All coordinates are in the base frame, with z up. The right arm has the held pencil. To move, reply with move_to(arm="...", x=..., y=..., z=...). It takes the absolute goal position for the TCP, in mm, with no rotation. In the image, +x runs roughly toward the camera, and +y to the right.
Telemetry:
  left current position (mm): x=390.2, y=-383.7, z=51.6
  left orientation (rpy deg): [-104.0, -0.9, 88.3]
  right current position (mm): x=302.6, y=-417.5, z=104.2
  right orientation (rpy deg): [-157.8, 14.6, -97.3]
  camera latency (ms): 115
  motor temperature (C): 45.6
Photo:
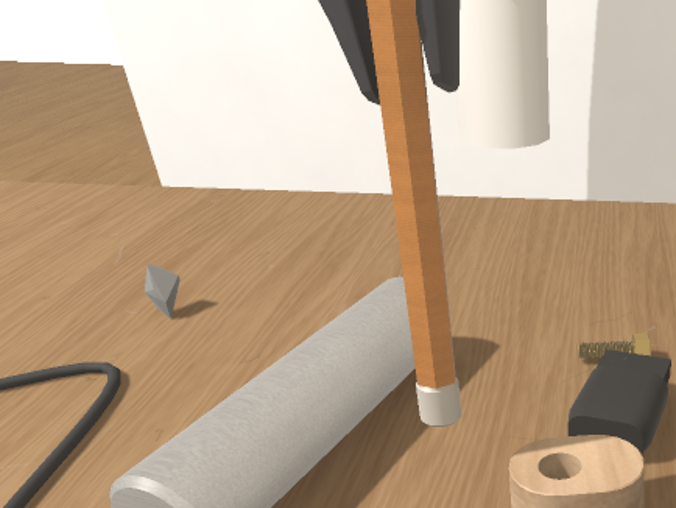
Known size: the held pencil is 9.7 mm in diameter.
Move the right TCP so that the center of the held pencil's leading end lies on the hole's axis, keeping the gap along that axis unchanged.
move_to(arm="right", x=307.7, y=-389.3, z=104.2)

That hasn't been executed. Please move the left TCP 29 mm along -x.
move_to(arm="left", x=361.2, y=-383.7, z=51.6)
